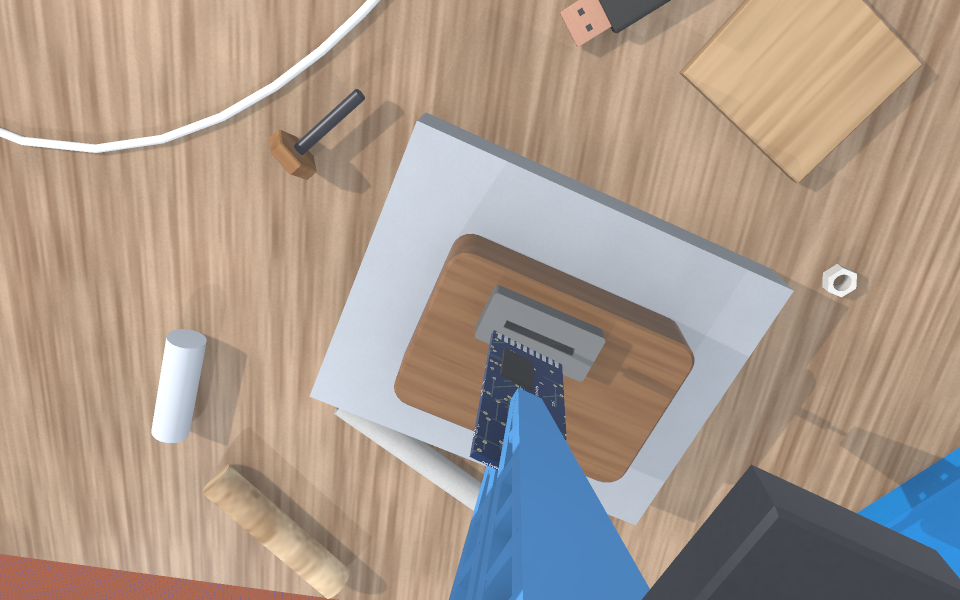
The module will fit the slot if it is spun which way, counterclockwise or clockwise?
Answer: counterclockwise
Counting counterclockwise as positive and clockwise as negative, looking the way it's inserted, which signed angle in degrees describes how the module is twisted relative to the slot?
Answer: -3°
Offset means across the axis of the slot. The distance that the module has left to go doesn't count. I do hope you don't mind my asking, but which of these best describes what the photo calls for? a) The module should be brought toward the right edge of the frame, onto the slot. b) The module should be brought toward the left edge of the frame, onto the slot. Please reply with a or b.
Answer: a
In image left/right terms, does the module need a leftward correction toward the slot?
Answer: No
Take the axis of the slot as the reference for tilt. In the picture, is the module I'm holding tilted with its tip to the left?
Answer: No
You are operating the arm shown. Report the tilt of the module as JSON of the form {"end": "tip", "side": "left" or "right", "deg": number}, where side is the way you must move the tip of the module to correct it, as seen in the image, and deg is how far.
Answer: {"end": "tip", "side": "left", "deg": 2}
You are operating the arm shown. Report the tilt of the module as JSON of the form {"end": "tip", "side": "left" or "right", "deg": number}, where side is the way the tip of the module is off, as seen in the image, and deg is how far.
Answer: {"end": "tip", "side": "right", "deg": 2}
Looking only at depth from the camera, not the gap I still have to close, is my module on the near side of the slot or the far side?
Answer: It's on the near side.
